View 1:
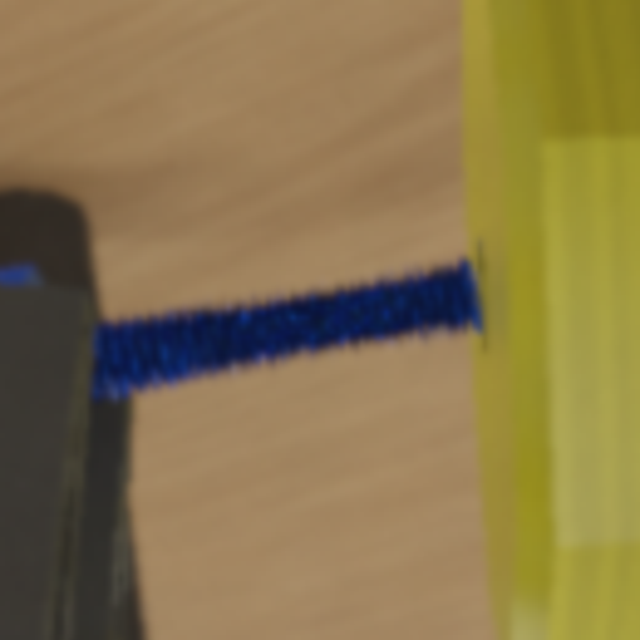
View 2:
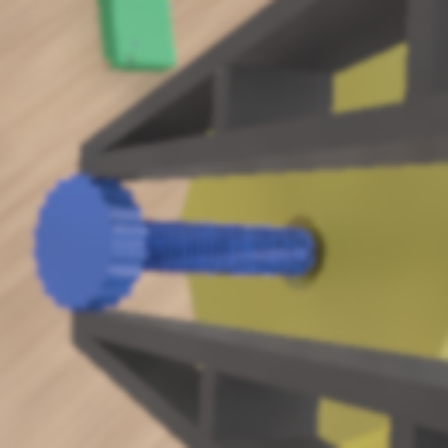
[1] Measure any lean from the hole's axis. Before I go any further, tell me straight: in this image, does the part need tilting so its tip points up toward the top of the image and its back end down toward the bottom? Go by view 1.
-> No
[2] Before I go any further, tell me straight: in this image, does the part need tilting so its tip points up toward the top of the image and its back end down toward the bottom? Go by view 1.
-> No
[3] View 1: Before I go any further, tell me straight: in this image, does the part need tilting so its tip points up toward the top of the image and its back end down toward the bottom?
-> No
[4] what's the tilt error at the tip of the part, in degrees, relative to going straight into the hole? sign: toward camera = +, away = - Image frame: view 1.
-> -2.0°
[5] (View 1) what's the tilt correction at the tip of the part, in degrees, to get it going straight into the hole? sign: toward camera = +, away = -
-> +2.0°
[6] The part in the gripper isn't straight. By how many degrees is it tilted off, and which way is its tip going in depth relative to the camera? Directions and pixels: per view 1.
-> 2.0°, tip away from the camera
